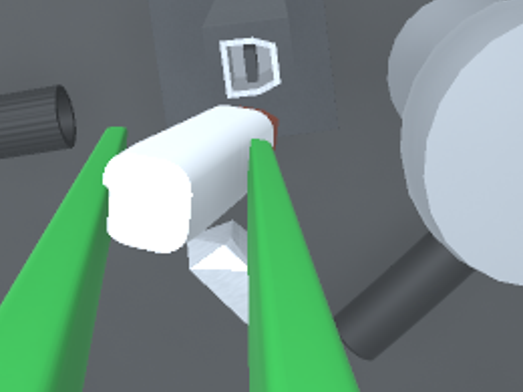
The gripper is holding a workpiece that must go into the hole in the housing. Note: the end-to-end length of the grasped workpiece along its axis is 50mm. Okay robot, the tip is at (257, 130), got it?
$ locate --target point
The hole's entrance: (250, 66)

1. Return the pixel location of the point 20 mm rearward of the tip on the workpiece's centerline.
(222, 154)

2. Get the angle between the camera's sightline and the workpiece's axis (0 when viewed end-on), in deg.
19

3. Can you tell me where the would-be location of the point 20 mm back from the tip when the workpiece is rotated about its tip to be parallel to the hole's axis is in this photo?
(256, 167)

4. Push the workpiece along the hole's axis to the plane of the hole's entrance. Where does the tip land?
(257, 114)

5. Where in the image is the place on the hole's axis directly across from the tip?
(249, 80)

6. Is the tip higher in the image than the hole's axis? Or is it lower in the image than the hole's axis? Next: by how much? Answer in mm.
9 mm lower

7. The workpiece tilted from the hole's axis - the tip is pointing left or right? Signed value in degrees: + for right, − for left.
+15

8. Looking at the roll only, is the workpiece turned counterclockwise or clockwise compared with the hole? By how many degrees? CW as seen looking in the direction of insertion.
13 deg clockwise

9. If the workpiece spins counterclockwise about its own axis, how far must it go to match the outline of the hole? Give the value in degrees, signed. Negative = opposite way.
+13

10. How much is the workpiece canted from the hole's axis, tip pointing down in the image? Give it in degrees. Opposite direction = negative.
+5
